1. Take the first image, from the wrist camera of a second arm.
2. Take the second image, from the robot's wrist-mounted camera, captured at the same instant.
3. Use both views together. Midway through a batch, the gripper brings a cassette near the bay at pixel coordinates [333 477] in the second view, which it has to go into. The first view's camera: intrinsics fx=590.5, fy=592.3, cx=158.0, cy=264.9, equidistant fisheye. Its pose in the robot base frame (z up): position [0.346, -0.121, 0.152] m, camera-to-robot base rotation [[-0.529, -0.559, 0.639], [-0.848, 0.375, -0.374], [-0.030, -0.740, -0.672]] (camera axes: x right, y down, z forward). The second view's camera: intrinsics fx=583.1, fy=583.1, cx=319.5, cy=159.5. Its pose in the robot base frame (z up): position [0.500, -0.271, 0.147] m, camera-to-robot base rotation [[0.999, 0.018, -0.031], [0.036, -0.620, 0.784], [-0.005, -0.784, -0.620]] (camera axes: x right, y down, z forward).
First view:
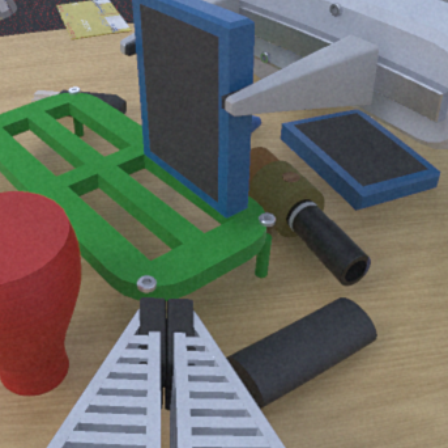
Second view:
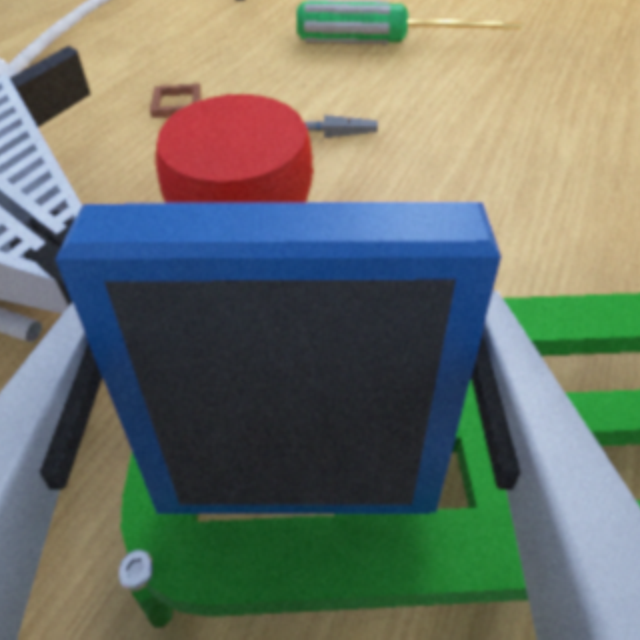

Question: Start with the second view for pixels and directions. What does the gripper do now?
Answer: Turn the cassette 2° counterclockwise, as seen from its upper end. Shift the cassette 7.0 mm right and 4.5 mm farther from the camera. Then guide it straight in.
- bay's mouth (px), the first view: x=171, y=189
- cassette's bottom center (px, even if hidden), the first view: x=192, y=181
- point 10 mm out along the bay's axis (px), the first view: x=171, y=167
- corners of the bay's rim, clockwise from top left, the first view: x=116, y=165, x=144, y=154, x=234, y=218, x=204, y=233
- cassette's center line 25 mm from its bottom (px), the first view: x=191, y=122
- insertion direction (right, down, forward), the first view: [0.03, 0.74, 0.67]
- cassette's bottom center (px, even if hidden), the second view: x=297, y=490
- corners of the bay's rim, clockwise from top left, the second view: x=199, y=448, x=460, y=437, x=477, y=507, x=191, y=521
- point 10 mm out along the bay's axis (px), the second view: x=333, y=453
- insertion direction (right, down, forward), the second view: [0.01, 0.78, 0.62]
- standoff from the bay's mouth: 5.5 mm
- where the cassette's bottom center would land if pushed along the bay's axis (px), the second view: x=298, y=502
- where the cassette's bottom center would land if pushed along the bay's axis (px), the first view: x=192, y=194
